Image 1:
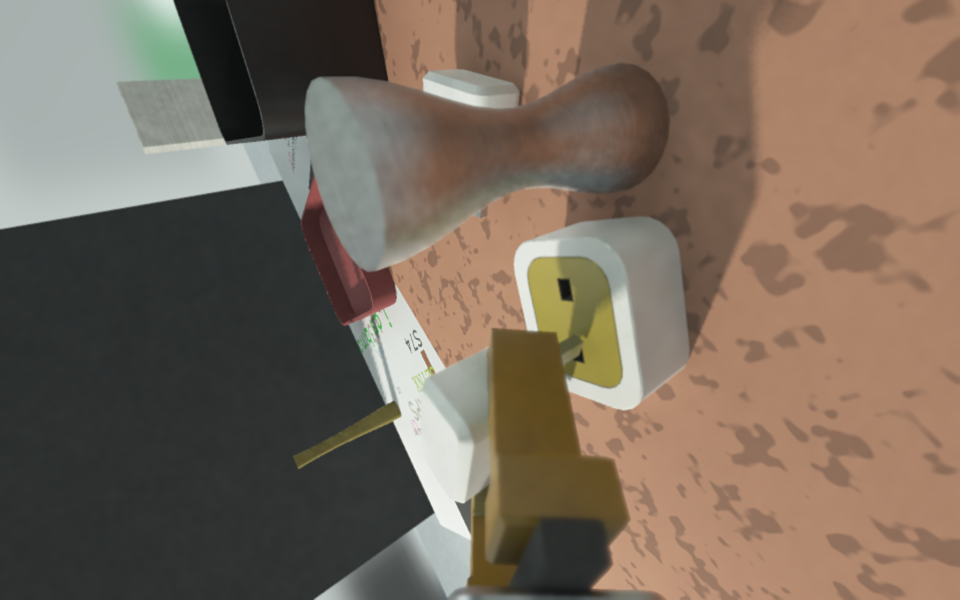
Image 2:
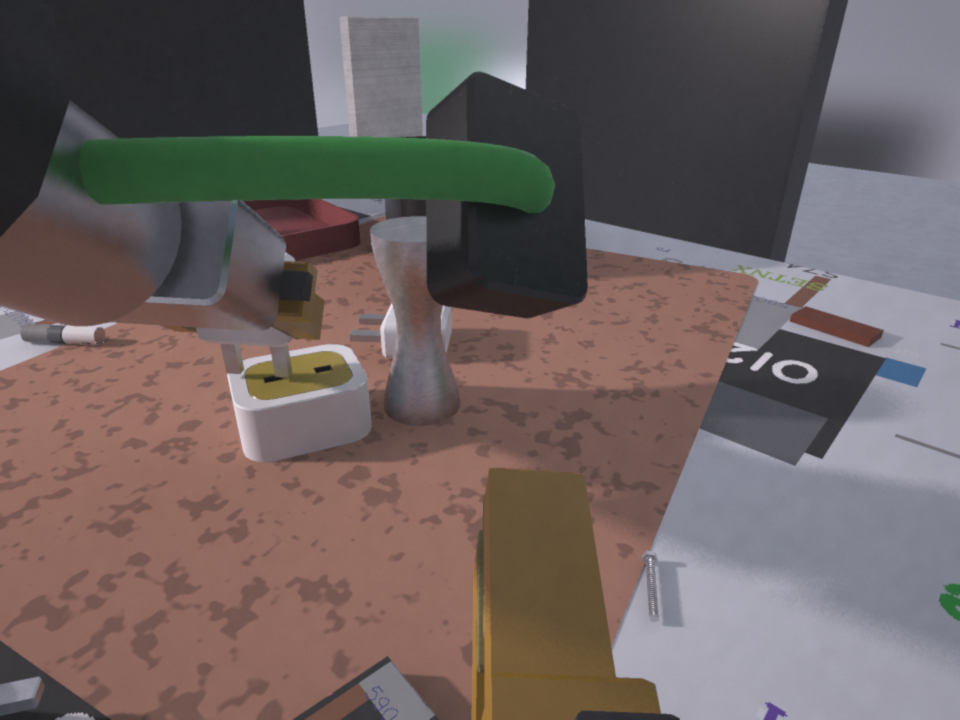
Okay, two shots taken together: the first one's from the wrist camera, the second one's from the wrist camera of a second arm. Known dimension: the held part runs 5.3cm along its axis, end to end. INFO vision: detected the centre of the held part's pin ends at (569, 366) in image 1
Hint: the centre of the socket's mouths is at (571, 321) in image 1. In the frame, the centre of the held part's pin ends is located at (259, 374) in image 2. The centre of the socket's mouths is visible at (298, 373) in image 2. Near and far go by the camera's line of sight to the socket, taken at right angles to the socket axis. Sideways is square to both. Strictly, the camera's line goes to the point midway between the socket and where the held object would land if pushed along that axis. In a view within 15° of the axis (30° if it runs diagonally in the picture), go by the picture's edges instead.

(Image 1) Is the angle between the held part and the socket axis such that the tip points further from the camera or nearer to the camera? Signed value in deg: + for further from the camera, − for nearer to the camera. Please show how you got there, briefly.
If it were straight, the held part would be seen about 53° from end-on
It's seen about 53° from end-on
Its tail end leans 53 - 53 = 0°
Answer: 0

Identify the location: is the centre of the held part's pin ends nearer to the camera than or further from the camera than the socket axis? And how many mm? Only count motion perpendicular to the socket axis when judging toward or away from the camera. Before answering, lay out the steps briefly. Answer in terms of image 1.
Image 1: tip at (569, 366), socket at (571, 321)
Image 2: tip at (259, 374), socket at (298, 373)
Let g be the gap along the axis, d the offset away from image 1's camera, and s the offset downward in image 1
s ≈ 12.5 mm
In image 1 it looks 7.9 mm out along the axis: 0.76 g + 0.65 d - 0.04 s = 7.9
In image 2 it looks -16.1 mm across the axis (right is positive): -0.61 d - 0.79 s = -16.1
Solving: g = 2.3 mm, d = 10.2 mm
Answer: Further, 10.2 mm

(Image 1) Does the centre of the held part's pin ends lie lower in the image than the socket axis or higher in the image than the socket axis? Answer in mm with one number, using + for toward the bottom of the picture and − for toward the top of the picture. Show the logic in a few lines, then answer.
Tip at (569, 366), socket at (571, 321)
Gap along the axis ≈ 2.3 mm
Pushed straight in, it lands at (574, 363)
Its miss has a component of 37.9 px toward the bottom of the picture
Scale that way ≈ 3.04 px/mm
Offset = 37.9 / 3.04 = 12.5 mm
Answer: +12.5

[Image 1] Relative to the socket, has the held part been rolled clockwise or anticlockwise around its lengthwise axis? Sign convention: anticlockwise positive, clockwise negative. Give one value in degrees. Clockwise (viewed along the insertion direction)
-31

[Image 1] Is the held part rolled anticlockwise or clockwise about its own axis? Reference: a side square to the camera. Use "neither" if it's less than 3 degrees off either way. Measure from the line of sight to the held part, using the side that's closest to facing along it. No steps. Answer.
Anticlockwise

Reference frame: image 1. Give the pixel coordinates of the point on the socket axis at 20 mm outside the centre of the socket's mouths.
(526, 345)

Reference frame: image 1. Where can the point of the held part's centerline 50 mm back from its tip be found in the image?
(447, 442)

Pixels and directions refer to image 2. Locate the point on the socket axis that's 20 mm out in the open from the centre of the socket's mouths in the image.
(292, 333)

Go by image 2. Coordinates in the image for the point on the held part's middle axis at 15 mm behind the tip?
(254, 343)

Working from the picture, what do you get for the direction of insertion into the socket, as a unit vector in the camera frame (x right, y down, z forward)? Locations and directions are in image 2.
[0.00, 0.88, 0.47]

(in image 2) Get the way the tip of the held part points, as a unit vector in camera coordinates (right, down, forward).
[0.00, 0.88, 0.47]

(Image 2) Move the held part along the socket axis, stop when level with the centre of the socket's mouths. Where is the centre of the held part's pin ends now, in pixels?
(260, 378)
